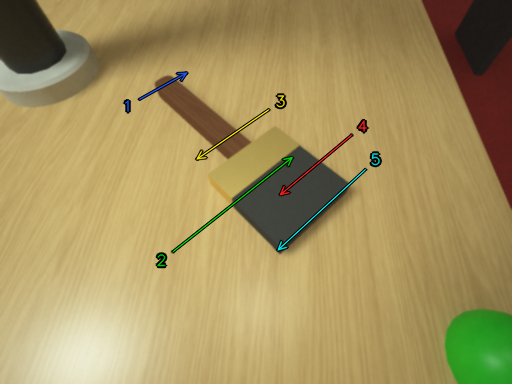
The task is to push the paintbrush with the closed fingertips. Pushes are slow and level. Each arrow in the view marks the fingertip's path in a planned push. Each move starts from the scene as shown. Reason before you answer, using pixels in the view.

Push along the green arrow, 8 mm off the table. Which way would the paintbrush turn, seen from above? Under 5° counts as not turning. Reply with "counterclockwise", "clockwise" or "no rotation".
Center of mass: (247, 157)
Path: (172, 251) to (292, 157)
Looking along the push, its line passes 23 mm right of the center of mass.
Pushing on the right turns it counterclockwise.
Answer: counterclockwise

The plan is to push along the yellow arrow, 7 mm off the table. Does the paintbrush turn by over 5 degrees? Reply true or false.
Center of mass: (247, 157)
Path: (268, 109) to (197, 158)
Looking along the push, its line passes 24 mm right of the center of mass.
Pushing on the right turns it counterclockwise.
Answer: true
